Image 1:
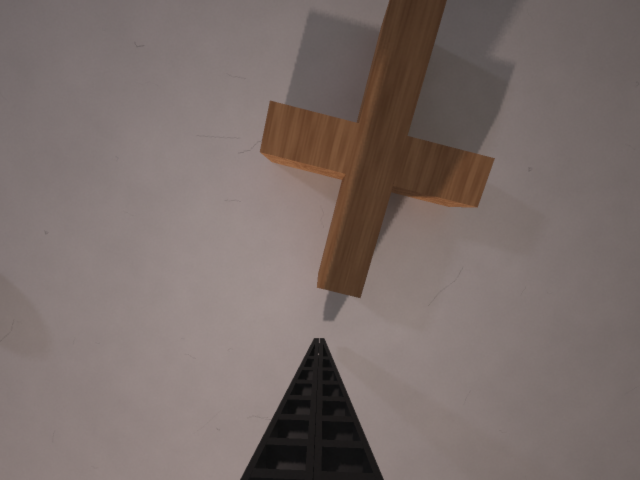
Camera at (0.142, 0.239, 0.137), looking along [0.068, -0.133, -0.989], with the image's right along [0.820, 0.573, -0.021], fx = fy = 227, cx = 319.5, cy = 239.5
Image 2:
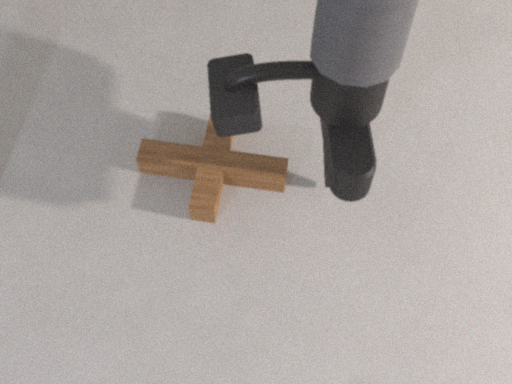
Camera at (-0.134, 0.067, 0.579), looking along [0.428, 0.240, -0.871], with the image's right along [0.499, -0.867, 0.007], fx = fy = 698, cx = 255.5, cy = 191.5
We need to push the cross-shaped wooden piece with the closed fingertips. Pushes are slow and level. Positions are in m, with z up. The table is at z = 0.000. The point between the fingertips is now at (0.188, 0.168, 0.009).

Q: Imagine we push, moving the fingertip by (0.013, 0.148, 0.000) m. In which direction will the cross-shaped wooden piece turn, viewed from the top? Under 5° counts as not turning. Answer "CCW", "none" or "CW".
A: CCW

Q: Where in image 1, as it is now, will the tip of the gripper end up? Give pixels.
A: (497, 150)
